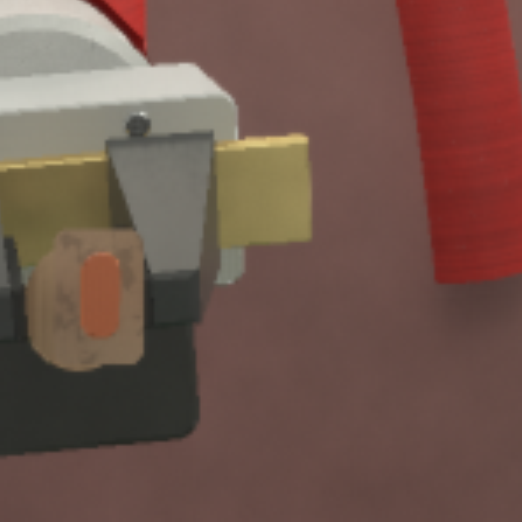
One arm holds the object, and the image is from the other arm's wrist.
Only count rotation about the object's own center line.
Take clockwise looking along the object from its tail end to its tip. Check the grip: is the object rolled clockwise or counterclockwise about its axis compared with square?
Counterclockwise
